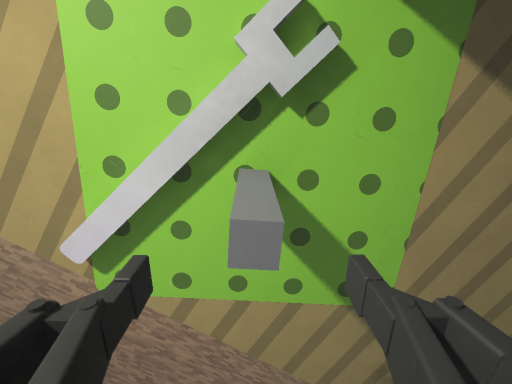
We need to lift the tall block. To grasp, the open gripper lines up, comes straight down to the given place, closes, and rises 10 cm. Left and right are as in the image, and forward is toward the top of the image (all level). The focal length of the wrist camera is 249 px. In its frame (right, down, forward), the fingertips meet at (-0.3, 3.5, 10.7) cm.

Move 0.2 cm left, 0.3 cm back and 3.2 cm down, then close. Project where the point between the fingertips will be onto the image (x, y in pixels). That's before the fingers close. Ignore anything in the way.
(246, 242)

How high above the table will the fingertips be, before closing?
9.5 cm

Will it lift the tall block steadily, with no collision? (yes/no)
yes

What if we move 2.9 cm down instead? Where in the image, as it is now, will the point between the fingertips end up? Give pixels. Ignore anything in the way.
(249, 240)

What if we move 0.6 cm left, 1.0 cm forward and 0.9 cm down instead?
(235, 242)
